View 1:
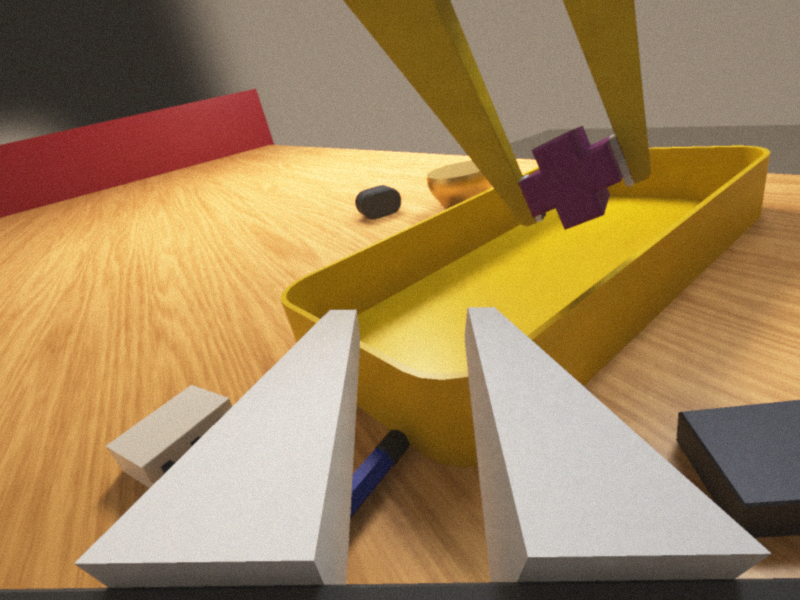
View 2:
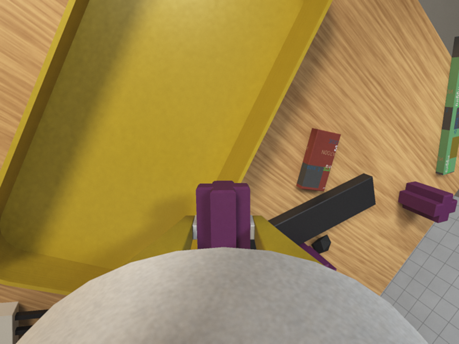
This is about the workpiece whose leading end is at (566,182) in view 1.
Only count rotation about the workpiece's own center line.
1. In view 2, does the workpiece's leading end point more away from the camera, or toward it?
Away
